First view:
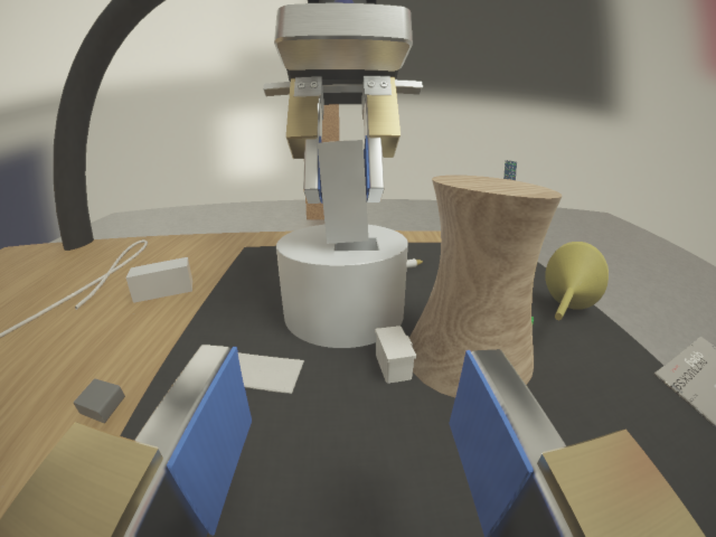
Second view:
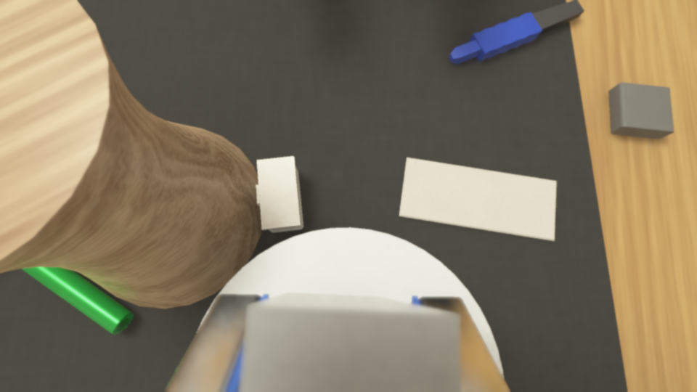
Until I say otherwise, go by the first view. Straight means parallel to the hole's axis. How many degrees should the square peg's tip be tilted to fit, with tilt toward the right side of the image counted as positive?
-4°
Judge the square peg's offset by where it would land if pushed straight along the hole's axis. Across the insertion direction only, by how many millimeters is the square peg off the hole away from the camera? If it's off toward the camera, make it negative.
-4.7 mm
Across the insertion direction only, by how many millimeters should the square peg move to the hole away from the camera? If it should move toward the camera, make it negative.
+4.7 mm
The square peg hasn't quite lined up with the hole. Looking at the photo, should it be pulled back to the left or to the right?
It should be pulled back to the right.
